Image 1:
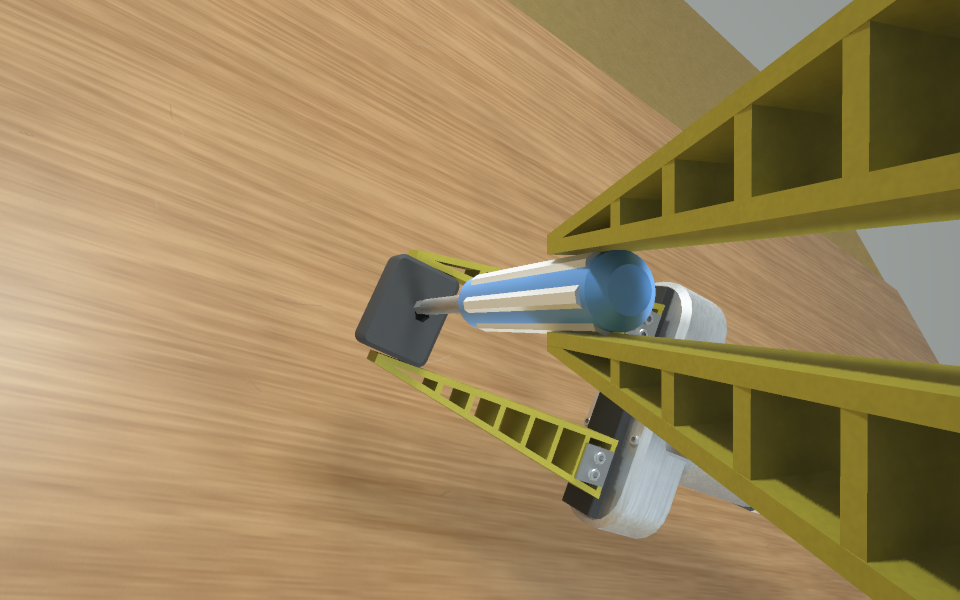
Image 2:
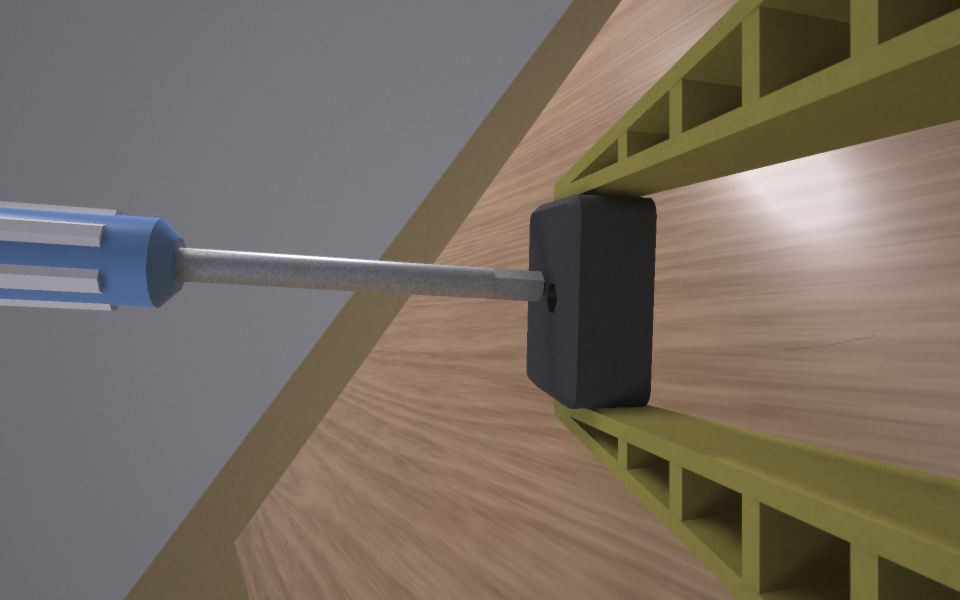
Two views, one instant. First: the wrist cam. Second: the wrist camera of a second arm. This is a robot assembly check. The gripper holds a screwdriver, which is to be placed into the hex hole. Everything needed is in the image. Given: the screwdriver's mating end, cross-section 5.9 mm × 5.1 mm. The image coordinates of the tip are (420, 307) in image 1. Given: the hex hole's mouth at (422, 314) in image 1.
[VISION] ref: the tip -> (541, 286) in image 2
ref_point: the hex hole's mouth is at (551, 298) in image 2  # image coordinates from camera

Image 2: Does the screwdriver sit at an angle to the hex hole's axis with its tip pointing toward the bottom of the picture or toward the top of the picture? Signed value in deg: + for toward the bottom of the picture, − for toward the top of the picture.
3
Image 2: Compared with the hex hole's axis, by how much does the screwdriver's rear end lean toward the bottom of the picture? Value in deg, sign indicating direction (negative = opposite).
-3
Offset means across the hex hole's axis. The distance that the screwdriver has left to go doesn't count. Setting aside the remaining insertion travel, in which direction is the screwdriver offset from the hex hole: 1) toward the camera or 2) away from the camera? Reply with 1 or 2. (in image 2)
2
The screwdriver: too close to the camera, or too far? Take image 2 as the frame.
Too far
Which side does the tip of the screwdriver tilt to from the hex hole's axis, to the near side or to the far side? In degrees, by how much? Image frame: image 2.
0°
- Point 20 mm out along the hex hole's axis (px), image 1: (435, 316)
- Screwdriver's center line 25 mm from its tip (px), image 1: (439, 305)
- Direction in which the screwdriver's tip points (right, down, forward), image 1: [-0.35, 0.03, 0.93]
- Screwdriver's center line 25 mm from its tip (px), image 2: (413, 278)
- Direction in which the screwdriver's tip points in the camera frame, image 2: [0.98, 0.05, 0.19]
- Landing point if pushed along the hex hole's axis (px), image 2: (548, 286)
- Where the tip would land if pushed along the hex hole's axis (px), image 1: (419, 307)
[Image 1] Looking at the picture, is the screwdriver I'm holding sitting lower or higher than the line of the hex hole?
higher
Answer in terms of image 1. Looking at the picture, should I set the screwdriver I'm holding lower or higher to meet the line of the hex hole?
lower
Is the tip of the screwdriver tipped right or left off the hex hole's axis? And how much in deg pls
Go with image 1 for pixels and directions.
1° left
